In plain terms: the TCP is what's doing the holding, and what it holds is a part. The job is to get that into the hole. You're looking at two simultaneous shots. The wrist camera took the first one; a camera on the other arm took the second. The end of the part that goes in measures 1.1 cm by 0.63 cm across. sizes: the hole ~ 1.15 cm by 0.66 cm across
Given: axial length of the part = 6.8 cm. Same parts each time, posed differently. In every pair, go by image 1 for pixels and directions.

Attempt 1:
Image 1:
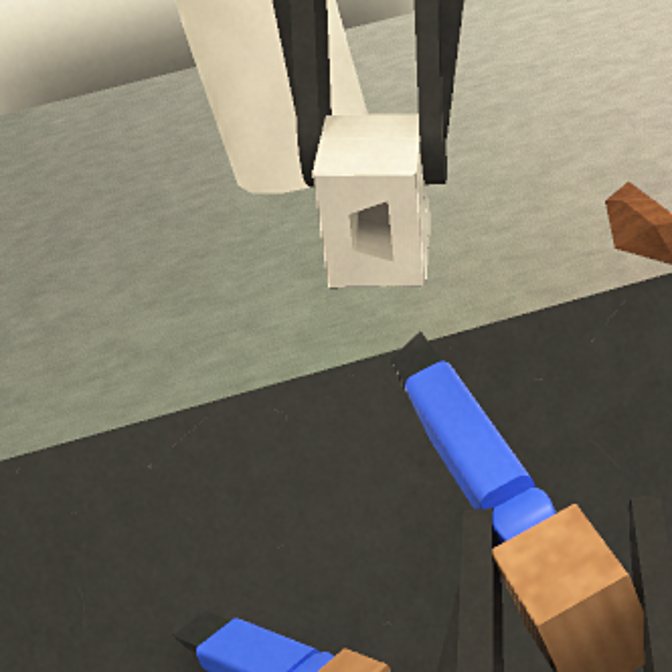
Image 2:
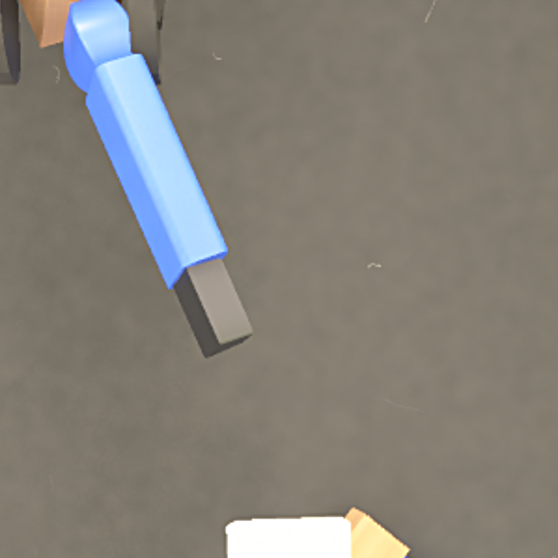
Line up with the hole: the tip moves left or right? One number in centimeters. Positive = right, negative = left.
-0.92

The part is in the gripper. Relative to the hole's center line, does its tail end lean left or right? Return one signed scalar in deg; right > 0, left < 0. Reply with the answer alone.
+21

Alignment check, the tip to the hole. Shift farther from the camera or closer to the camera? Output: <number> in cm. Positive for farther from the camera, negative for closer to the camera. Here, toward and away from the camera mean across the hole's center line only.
-0.77

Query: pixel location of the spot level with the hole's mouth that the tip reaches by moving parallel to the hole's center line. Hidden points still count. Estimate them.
(421, 278)

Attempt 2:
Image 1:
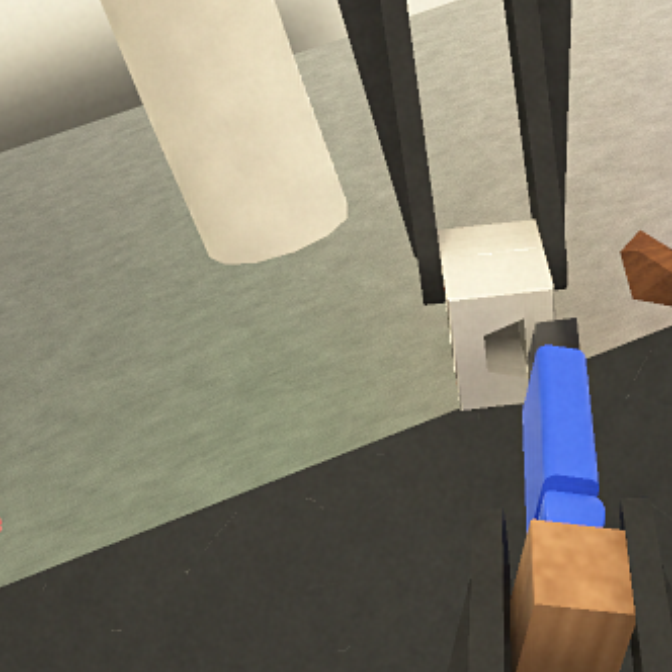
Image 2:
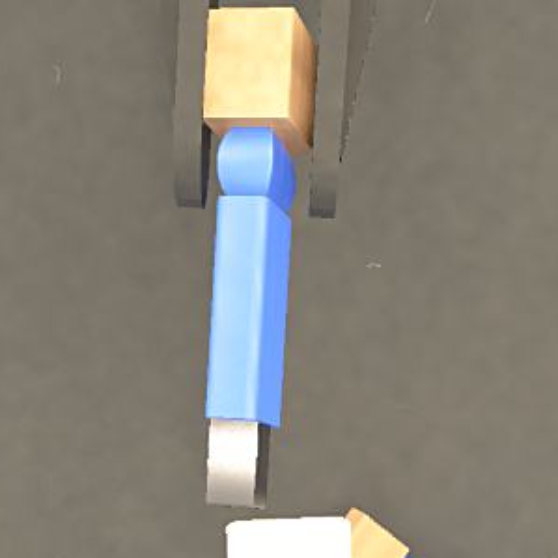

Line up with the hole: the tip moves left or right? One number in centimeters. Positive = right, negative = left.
-0.73

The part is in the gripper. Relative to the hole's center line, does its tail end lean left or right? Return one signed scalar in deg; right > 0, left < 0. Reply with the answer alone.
-6

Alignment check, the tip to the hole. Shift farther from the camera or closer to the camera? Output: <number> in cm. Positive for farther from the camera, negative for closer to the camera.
+0.14

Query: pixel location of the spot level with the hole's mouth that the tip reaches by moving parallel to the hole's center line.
(548, 334)

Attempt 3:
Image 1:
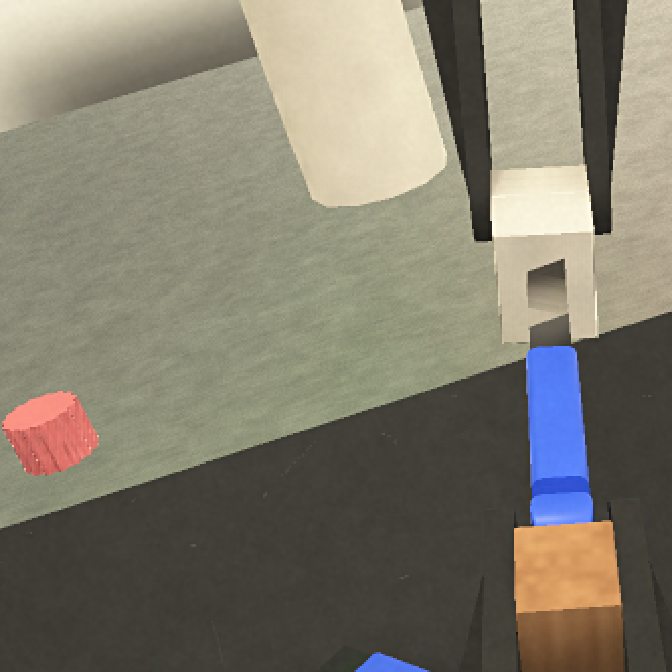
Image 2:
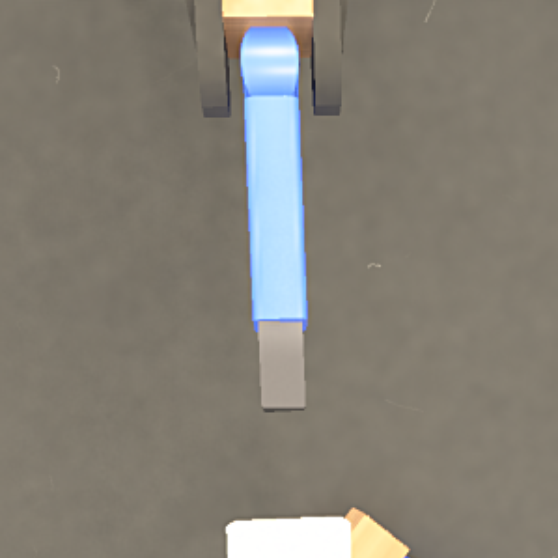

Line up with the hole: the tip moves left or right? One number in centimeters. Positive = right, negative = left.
0.00

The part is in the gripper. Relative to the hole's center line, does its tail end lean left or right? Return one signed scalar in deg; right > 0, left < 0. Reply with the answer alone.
0

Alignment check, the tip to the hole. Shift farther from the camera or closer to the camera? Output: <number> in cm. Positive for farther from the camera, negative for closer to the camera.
0.00

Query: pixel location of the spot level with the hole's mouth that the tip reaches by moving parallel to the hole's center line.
(546, 288)

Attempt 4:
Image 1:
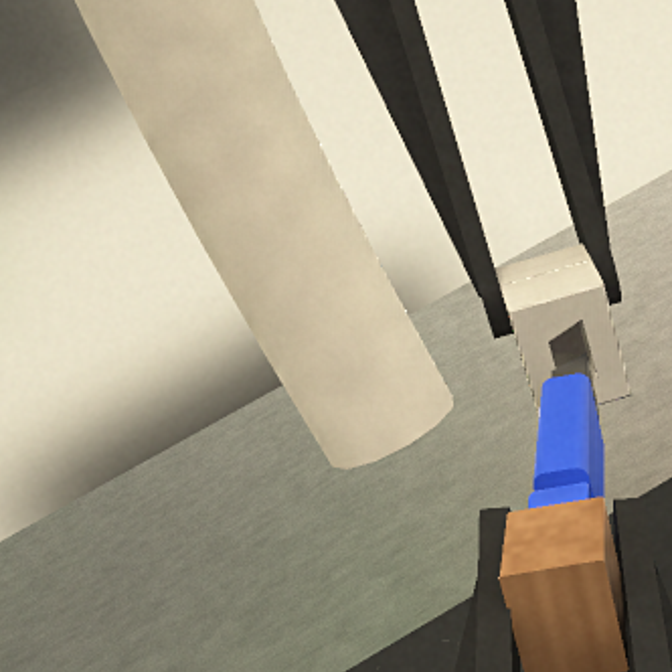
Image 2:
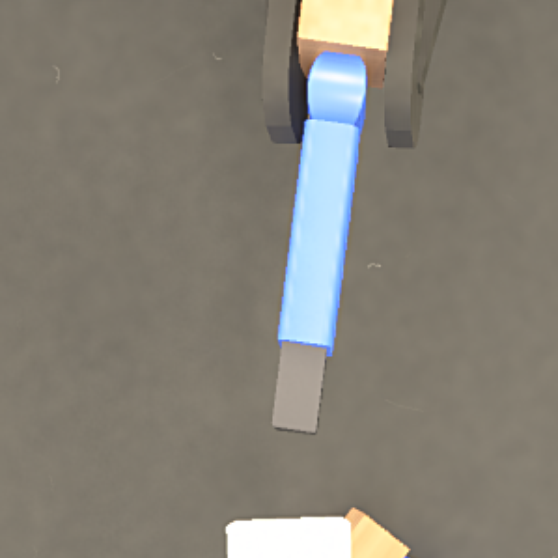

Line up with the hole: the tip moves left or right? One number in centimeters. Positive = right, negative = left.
+0.15

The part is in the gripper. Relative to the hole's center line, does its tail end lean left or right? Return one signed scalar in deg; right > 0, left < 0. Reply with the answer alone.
-10

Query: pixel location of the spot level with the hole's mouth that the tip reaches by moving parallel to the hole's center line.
(563, 356)

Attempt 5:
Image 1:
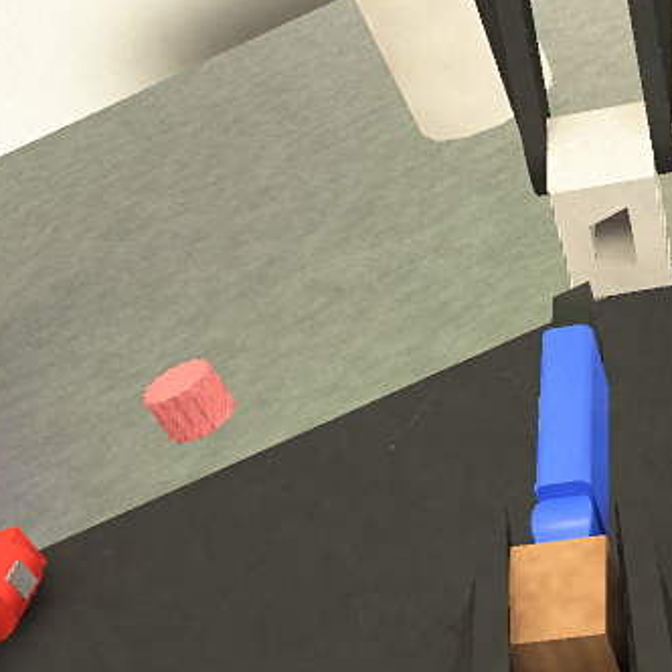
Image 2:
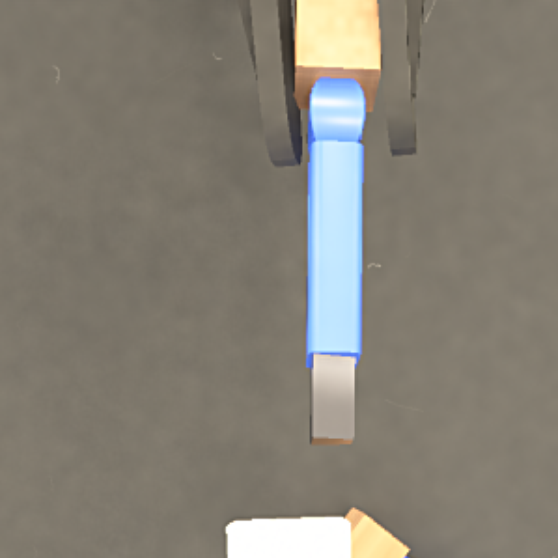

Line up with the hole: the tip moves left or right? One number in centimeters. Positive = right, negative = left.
+0.64

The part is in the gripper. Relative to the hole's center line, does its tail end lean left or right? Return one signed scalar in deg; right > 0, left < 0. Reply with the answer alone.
-2

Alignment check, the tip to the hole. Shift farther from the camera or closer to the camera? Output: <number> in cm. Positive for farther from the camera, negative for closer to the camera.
-0.47

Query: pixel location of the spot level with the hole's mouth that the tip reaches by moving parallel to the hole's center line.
(575, 267)

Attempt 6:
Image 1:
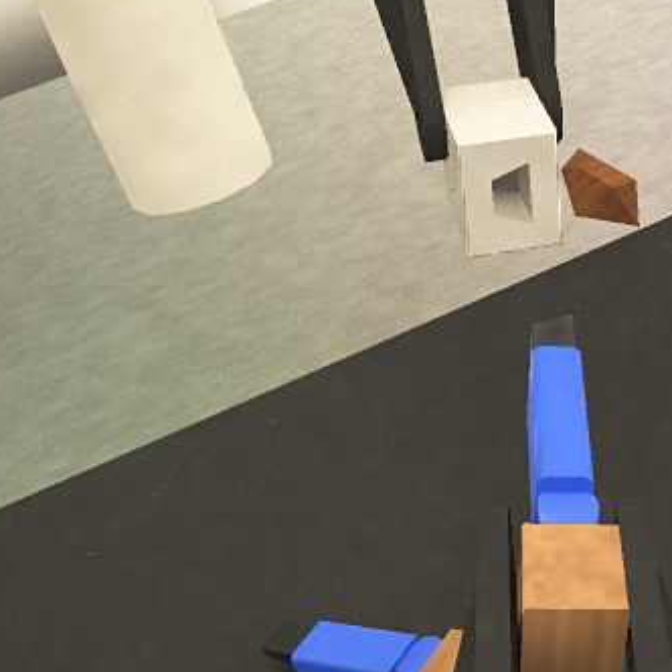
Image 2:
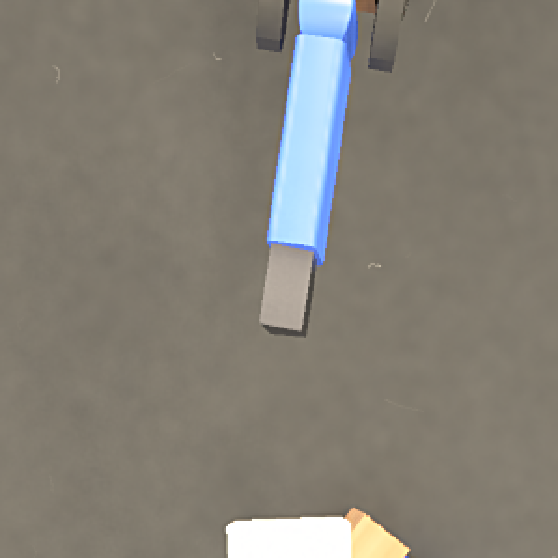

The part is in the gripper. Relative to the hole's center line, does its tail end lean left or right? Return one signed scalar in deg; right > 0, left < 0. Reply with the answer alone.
-10

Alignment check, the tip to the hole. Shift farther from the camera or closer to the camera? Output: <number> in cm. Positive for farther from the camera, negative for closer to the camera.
-1.08

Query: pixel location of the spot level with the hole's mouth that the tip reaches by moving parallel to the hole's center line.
(514, 254)
